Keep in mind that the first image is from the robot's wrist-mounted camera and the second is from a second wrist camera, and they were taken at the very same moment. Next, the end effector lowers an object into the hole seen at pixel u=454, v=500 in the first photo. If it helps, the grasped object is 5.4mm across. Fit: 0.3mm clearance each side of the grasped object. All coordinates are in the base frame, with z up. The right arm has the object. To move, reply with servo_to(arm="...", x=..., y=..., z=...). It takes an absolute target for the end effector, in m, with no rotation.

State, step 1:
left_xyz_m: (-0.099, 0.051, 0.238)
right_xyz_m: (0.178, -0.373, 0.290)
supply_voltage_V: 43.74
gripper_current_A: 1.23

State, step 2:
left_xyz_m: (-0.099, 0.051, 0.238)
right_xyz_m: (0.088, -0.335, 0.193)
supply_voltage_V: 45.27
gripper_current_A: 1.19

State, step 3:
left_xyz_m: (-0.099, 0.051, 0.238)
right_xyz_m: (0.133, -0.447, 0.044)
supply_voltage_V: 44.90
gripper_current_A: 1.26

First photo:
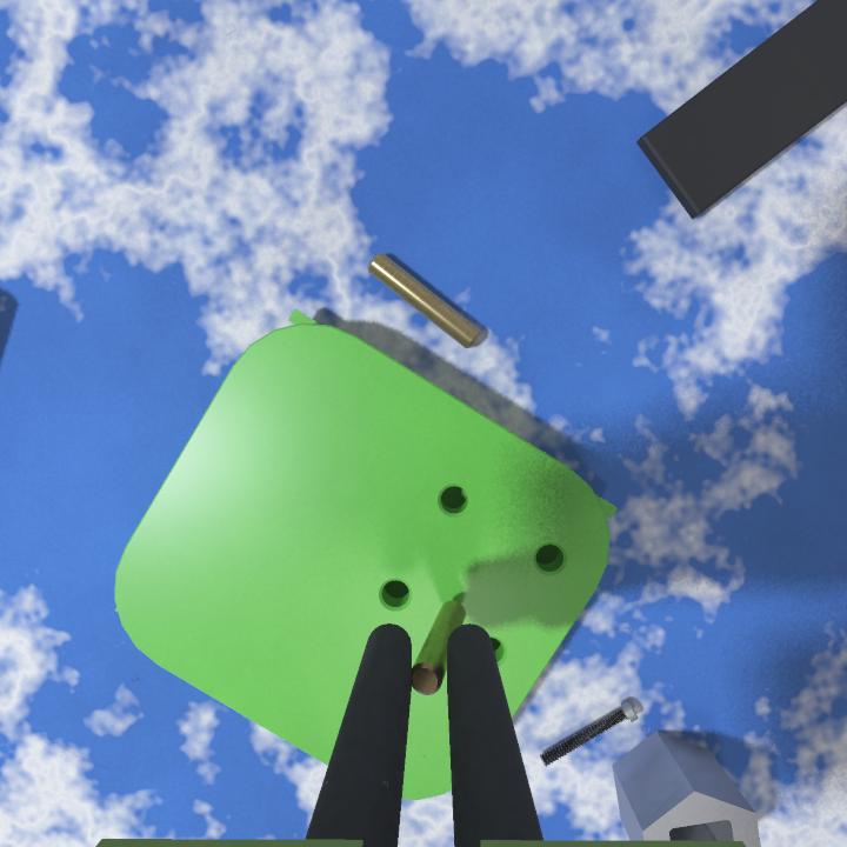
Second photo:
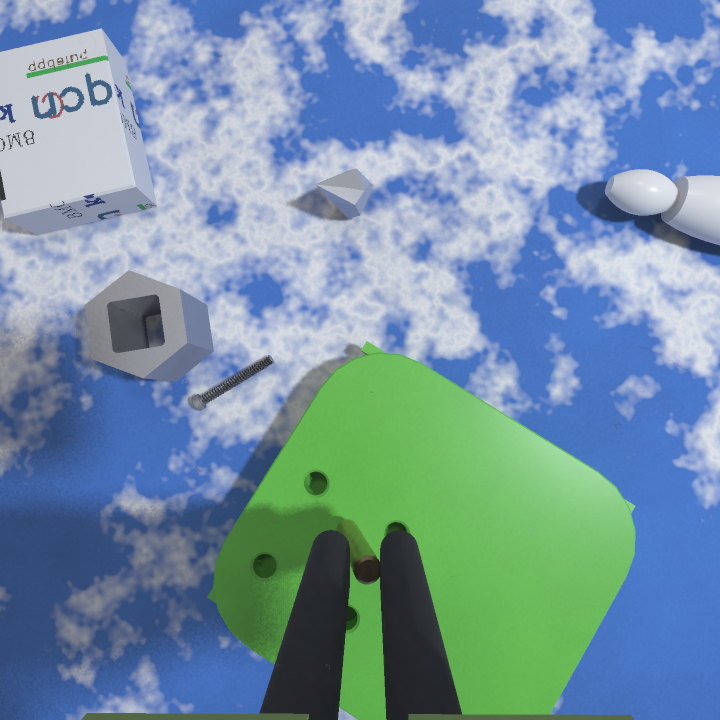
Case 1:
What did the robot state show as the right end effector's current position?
(0.133, -0.447, 0.044)
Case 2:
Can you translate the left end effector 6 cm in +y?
servo_to(arm="left", x=-0.099, y=0.111, z=0.238)
